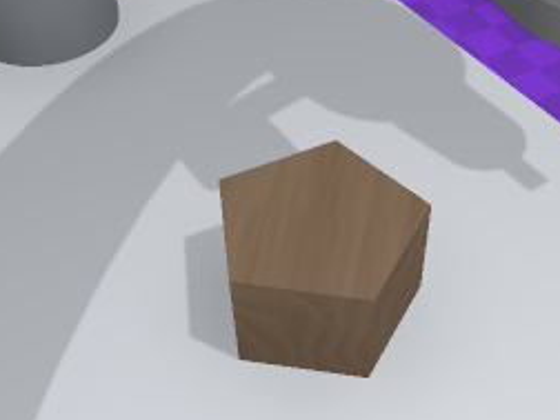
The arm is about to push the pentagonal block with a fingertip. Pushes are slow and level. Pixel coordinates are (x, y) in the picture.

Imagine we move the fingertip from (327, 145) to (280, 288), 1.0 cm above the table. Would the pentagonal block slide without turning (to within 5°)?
No.
